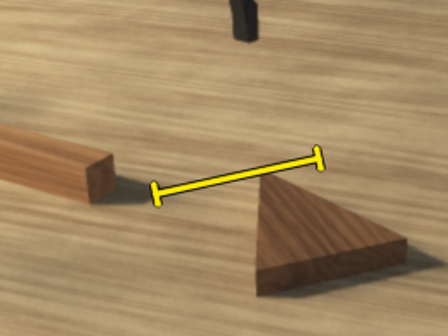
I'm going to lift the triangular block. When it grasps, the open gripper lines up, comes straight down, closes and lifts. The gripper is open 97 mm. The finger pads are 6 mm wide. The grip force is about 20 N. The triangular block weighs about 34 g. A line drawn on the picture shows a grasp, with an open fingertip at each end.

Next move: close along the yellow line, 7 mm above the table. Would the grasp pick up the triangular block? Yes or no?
No
